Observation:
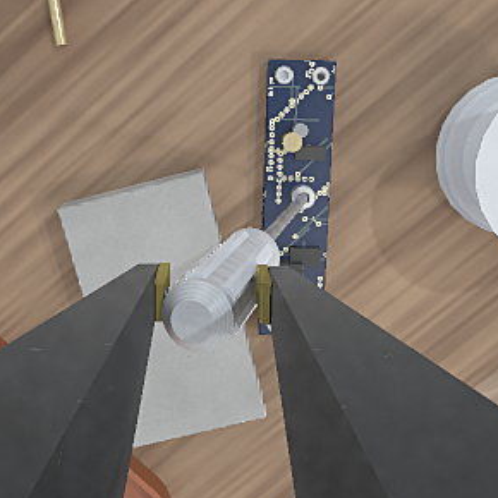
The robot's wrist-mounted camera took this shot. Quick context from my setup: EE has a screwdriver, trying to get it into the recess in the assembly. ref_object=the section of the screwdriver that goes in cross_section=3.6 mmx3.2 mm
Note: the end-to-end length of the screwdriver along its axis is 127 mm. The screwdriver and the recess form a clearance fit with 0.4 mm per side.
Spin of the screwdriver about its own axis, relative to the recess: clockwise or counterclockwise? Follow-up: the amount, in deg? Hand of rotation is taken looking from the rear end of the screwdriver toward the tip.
Can't tell exactly from this view: somewhere between 21 deg clockwise and 20 deg counterclockwise. A closer look or another angle would help.
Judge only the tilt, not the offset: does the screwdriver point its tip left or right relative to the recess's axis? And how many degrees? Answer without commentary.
right, 16 deg
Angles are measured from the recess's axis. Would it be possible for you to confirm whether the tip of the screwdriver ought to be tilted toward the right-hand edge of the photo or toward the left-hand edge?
It ought to be tilted toward the left-hand edge.
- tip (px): (302, 198)
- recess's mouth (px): (303, 198)
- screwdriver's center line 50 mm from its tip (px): (274, 230)
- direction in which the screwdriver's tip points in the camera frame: [0.30, -0.15, 0.94]
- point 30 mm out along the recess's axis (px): (315, 215)
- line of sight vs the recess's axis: 13 deg
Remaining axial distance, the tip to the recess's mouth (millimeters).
Can't tell exactly when looking along the axis: roughly 0 to 19 mm. A side view would settle it.
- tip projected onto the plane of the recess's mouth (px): (302, 197)
